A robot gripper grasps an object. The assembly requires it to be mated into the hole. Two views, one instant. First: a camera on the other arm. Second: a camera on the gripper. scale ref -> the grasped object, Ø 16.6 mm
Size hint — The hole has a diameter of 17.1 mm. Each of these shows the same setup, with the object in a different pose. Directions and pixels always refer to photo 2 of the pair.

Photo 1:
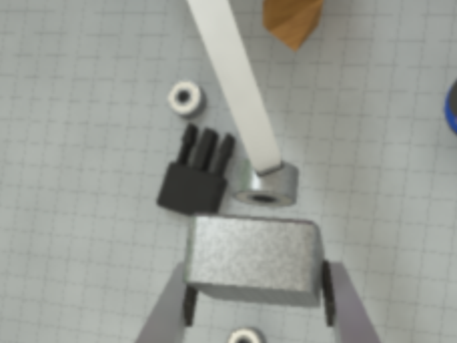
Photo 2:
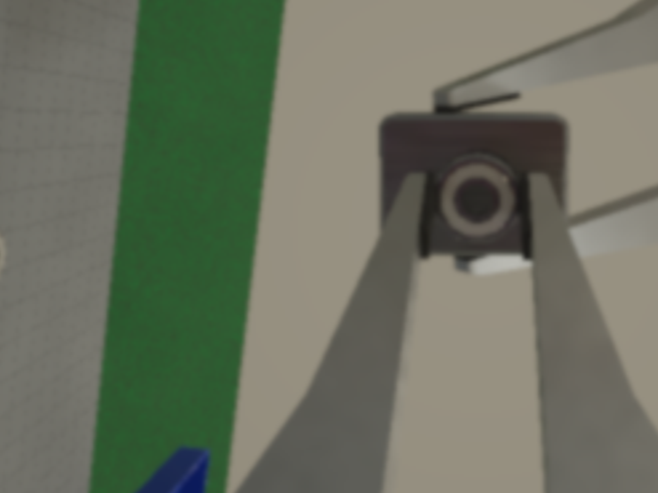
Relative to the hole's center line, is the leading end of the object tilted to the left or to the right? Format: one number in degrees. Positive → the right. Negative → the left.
0.0
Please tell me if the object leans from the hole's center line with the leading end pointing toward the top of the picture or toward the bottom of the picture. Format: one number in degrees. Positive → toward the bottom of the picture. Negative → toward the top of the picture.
0.0
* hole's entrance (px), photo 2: (478, 189)

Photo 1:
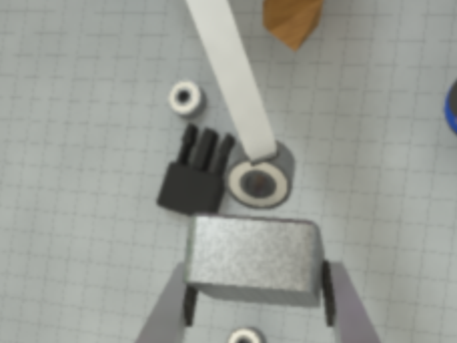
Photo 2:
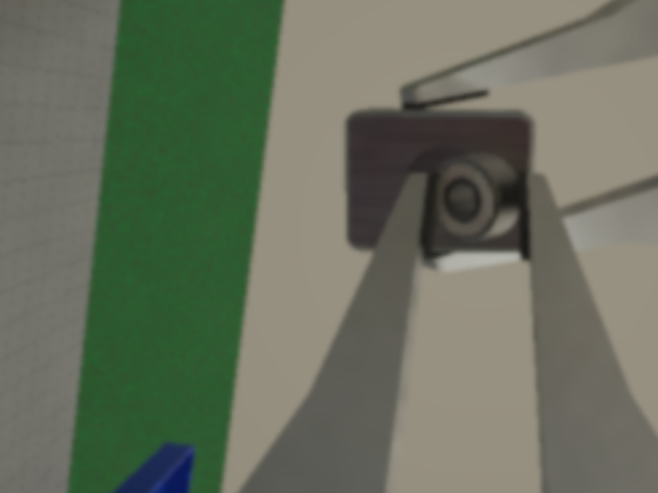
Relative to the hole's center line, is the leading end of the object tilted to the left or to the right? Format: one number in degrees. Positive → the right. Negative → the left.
32.9
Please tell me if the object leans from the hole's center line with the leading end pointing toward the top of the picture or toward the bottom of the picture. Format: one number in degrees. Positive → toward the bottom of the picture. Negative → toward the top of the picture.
-0.5
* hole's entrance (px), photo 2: (444, 186)
